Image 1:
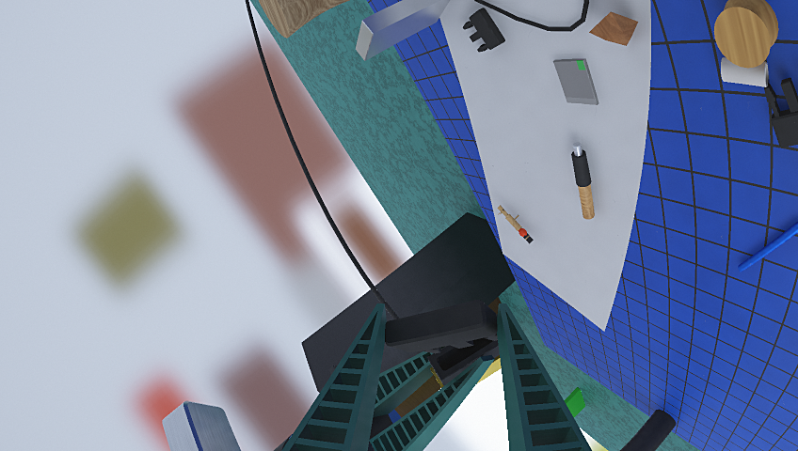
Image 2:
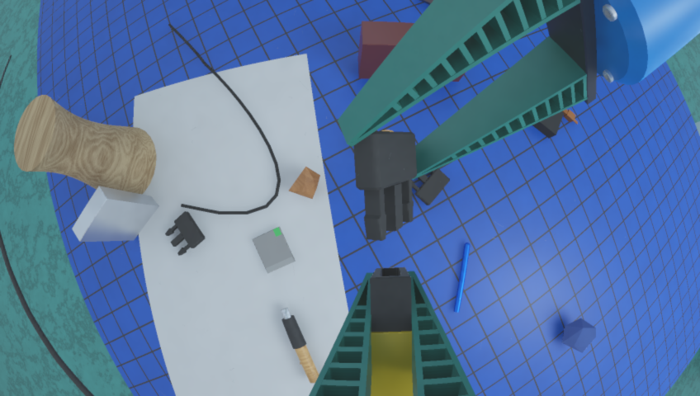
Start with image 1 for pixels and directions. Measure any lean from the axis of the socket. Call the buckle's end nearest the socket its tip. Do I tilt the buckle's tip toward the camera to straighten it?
Yes.

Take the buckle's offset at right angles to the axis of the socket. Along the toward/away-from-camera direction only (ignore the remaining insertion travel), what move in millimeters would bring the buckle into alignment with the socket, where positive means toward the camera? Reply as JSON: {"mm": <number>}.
{"mm": -2.0}

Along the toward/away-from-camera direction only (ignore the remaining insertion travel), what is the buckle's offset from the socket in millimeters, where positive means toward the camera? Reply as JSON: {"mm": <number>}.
{"mm": 2.0}

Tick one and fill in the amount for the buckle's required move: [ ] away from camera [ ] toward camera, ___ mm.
Away from camera, 2.0 mm

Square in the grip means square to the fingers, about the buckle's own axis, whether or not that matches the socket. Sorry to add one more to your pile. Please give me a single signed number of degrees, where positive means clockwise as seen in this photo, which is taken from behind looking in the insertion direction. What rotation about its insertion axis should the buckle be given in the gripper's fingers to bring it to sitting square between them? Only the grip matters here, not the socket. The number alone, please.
8.2

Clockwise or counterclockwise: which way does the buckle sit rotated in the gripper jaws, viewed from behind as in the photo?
Counterclockwise

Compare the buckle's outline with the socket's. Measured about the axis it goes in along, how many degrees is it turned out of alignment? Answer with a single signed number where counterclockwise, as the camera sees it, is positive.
-25.2 degrees

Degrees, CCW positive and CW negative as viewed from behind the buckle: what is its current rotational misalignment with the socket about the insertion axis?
-25.2°

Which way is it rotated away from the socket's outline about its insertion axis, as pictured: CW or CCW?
CW

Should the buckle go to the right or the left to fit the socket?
It should go to the right.

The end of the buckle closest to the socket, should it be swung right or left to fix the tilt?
It should be swung left.

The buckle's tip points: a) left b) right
b

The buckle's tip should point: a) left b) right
a
